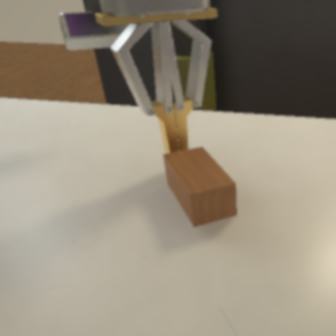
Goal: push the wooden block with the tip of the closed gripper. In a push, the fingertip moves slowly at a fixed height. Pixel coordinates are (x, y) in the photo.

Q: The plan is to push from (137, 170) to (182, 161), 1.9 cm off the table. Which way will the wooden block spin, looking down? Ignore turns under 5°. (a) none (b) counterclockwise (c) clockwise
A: c

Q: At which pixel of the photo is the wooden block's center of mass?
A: (198, 183)

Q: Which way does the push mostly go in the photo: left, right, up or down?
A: right
